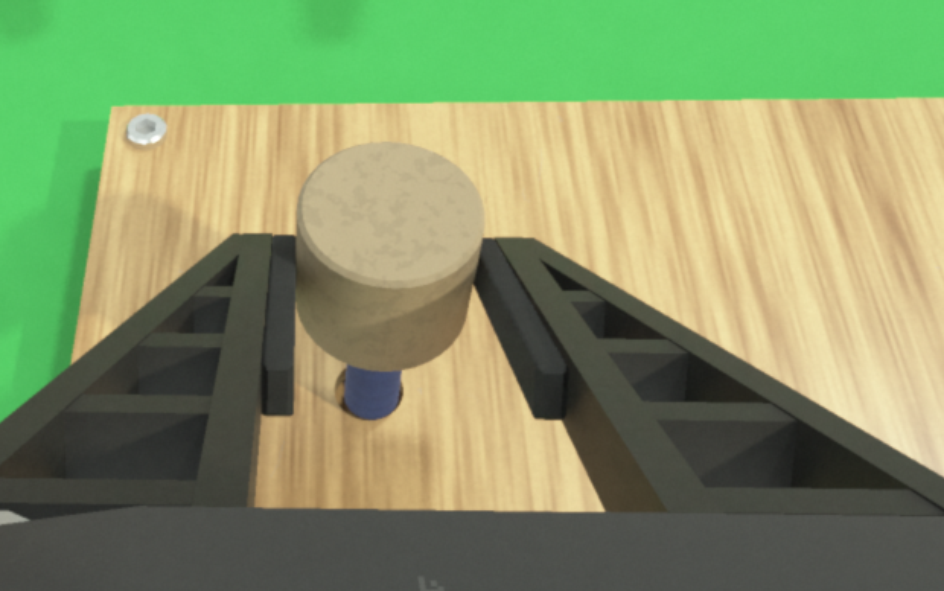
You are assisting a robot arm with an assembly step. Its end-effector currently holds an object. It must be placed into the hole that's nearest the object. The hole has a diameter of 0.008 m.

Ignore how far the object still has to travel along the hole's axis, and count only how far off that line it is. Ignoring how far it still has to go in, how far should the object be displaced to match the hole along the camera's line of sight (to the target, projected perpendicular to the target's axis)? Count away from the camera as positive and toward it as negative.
+1 mm

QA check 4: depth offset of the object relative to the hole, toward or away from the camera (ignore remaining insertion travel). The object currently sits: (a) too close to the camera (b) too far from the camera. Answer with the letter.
a

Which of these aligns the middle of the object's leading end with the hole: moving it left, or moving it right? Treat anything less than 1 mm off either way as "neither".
neither

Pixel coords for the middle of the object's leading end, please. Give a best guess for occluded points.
[370, 398]

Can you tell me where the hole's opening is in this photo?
[368, 390]

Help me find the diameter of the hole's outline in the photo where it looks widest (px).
69

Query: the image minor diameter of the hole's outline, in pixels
60

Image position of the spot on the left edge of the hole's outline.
[334, 389]

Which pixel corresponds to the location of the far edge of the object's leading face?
[371, 381]

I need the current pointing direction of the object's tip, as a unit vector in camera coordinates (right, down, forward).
[-0.01, 0.65, 0.76]

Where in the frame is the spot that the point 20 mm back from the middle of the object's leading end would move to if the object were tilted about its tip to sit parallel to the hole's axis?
[372, 299]

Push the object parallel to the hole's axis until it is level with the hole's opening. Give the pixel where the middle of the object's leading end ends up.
[370, 400]
